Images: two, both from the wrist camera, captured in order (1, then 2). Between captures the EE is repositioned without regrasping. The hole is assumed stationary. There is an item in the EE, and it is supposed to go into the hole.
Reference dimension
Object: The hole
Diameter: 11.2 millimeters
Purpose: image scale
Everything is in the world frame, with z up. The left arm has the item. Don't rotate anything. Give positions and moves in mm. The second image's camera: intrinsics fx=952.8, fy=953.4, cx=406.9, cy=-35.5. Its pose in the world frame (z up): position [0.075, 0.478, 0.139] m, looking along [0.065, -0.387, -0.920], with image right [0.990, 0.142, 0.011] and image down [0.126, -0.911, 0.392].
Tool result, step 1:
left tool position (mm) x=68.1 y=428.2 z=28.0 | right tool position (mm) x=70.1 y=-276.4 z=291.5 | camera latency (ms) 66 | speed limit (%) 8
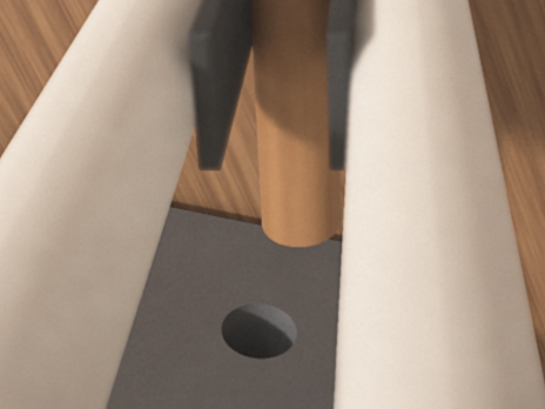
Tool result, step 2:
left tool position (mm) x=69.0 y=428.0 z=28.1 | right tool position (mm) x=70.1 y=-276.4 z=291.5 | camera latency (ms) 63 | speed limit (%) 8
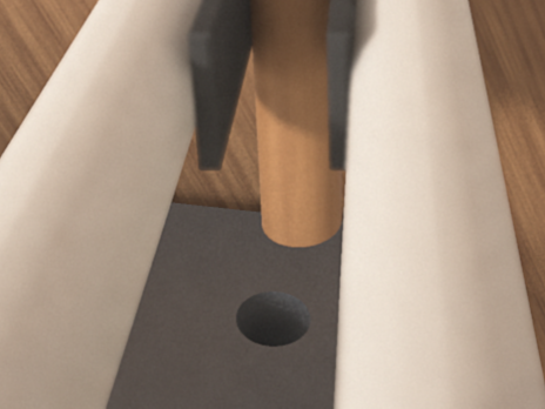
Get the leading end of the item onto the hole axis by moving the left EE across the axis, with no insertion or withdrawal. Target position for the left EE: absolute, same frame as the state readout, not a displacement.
x=66.5 y=428.0 z=24.1

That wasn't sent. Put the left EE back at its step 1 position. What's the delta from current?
x=-0.9 y=0.2 z=-0.1

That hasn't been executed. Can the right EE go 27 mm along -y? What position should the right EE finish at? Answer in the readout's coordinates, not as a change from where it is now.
x=70.1 y=-303.4 z=291.5
